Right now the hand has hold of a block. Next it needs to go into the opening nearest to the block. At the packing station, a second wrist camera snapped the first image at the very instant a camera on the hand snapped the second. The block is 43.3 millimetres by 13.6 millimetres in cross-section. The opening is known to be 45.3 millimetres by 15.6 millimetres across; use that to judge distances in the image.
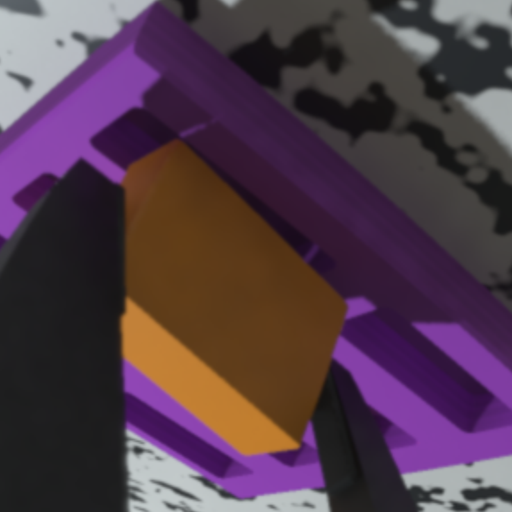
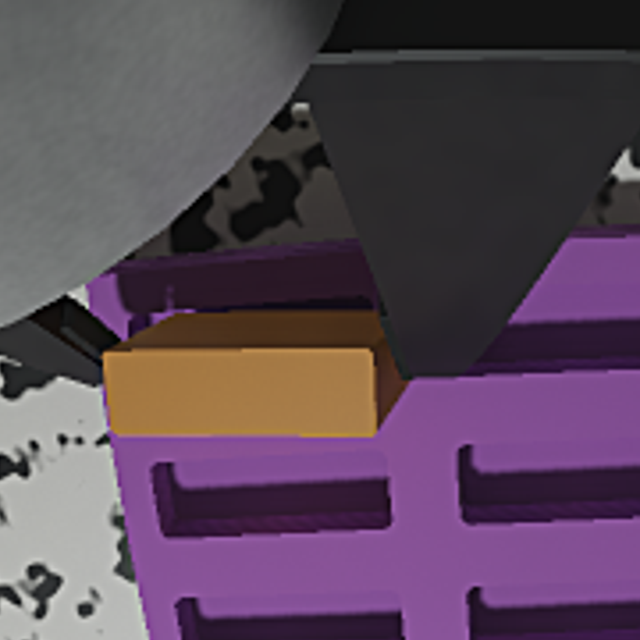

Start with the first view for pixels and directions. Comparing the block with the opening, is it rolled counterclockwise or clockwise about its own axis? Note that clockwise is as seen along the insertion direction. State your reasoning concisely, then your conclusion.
Across its leading end, its midline runs from [152, 152] to [323, 315]
Matched to the opening, that would run from [148, 154] to [327, 314]
So it's rolled about 3° clockwise
=> Clockwise

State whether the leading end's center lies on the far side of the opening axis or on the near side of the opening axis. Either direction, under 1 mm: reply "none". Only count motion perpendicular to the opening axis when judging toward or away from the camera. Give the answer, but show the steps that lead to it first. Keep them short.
The first view: leading end at [242, 238], opening at [216, 204]
The second view: leading end at [287, 349], opening at [250, 347]
Let g be the gap along the axis, d the offset away from the first view's camera, and s the offset to the right in the first view
s ≈ 6.1 mm
In the first view it looks 3.7 mm out along the axis: 0.81 g + 0.59 d - 0.01 s = 3.7
In the second view it looks 4.7 mm across the axis (down is positive): 0.99 d + 0.16 s = 4.7
Solving: g = 1.9 mm, d = 3.8 mm
=> Far side

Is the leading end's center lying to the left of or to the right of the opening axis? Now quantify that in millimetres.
Right, 6.1 mm

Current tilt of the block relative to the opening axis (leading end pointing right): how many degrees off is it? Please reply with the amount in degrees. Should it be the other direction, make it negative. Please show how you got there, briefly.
Leading end at [242, 238]
20 mm back along its center line: [200, 332]
If it were straight, that would be at [208, 338]
The difference has a component of 9.1 px left
At about 6.4 px/mm, that's 9.1 / 6.4 = 1.4 mm
Its rear end leans asin(1.4 / 20) = 4° that way, so its leading end points right
=> 4

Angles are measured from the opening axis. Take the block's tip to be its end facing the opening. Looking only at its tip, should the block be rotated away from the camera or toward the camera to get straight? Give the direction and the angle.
Toward the camera, 3°
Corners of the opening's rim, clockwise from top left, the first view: [84, 141], [137, 102], [341, 265], [280, 289]
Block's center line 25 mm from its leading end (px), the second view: [241, 386]
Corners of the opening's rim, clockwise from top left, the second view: [125, 316], [372, 294], [379, 381], [138, 398]
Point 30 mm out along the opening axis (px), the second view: [204, 392]
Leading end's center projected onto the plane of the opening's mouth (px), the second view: [289, 346]
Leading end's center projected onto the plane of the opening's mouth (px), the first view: [245, 229]
